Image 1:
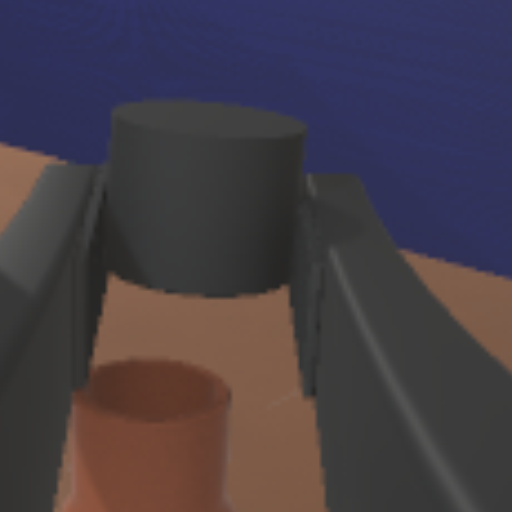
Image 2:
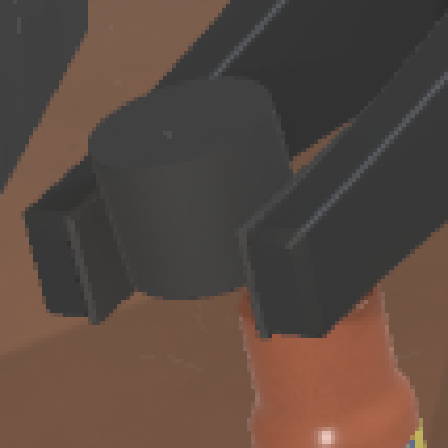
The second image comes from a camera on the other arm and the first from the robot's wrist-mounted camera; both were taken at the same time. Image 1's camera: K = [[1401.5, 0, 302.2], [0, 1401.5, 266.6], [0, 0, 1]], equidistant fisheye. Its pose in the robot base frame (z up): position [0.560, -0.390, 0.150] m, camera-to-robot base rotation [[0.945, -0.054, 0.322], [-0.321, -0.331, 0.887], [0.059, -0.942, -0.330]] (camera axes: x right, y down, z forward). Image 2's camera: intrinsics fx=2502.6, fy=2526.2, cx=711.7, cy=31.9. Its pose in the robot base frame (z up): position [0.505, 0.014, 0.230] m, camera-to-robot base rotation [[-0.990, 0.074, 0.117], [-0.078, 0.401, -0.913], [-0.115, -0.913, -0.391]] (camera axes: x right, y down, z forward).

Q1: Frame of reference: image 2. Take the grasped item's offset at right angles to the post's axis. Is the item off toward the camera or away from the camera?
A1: toward the camera
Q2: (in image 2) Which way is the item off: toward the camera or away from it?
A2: Toward the camera, 5.6 mm.
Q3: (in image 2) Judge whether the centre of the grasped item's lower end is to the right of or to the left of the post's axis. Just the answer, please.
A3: Left
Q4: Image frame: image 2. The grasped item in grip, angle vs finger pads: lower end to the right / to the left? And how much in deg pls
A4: 3° right
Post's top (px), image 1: (151, 388)
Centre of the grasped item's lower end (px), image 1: (196, 269)
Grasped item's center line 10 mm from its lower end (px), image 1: (203, 184)
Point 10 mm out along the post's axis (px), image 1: (152, 304)
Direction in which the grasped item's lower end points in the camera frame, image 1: [-0.10, 0.96, 0.27]
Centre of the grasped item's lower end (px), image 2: (219, 251)
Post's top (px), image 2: (308, 291)
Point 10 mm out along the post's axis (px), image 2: (293, 219)
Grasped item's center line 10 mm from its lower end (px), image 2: (197, 178)
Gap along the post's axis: 10.7 mm
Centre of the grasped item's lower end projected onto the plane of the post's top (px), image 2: (236, 329)
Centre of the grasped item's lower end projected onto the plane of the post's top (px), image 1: (193, 354)
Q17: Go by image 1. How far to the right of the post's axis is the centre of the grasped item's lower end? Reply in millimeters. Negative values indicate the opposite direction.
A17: 4.7
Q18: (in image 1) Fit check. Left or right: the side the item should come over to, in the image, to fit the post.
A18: Left
